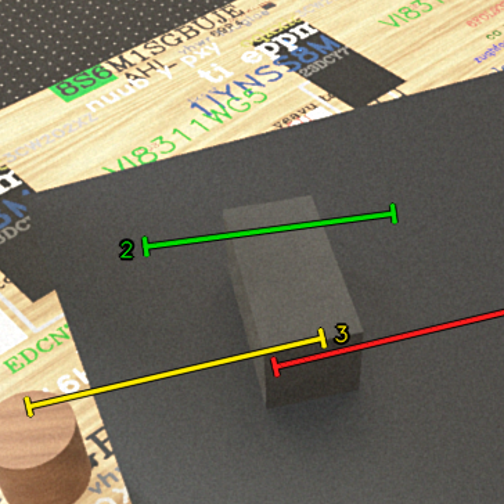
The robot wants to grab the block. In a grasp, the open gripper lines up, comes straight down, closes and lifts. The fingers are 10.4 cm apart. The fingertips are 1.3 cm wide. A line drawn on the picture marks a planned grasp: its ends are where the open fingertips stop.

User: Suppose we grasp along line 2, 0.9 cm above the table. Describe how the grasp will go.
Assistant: It's held firmly, and lifts cleanly.
